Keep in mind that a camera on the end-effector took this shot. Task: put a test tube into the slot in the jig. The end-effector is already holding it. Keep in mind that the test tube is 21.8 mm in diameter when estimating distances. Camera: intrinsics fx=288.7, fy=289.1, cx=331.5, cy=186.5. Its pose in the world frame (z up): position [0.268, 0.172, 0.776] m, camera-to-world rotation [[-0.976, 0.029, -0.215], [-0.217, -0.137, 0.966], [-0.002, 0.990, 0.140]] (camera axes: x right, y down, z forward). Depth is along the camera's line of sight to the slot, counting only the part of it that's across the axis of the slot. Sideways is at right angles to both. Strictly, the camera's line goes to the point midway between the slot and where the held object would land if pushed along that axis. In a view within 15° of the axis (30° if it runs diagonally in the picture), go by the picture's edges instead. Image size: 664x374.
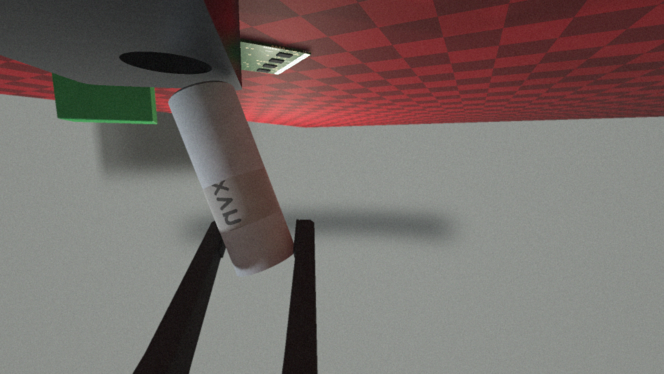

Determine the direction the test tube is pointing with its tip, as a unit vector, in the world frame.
[0.33, 0.14, -0.93]
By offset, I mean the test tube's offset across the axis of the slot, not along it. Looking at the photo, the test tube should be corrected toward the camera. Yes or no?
Yes
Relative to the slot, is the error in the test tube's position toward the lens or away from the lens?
Away from the lens
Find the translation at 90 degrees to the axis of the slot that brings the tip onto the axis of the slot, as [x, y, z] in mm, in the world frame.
[5.0, -16.3, 0.0]
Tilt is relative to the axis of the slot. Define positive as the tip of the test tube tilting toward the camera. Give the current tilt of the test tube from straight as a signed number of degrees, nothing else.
-13
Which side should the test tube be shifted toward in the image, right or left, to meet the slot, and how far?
Left, 8.6 mm
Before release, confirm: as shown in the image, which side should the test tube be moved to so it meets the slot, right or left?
Left
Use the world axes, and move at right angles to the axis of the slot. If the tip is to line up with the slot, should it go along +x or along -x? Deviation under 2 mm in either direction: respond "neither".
+x
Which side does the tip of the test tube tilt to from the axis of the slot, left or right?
Left
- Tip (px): [201, 93]
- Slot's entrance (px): [168, 64]
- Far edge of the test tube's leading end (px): [203, 103]
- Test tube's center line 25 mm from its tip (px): [228, 163]
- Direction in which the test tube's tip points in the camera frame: [-0.35, -0.94, -0.06]
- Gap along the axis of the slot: 5.0 mm
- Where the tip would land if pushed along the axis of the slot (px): [200, 78]
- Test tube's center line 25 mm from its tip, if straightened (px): [206, 167]
